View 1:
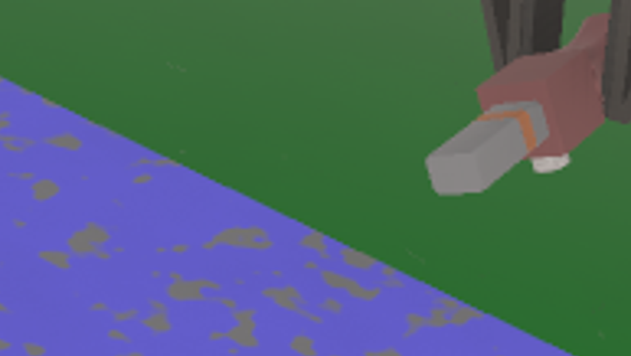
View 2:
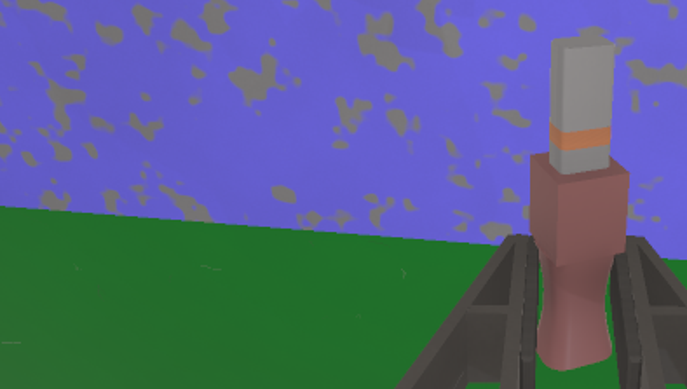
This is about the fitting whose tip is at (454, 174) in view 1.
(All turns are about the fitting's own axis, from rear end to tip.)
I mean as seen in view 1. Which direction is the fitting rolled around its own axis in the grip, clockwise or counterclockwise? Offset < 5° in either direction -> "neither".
Counterclockwise
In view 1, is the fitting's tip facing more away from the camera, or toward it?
Toward
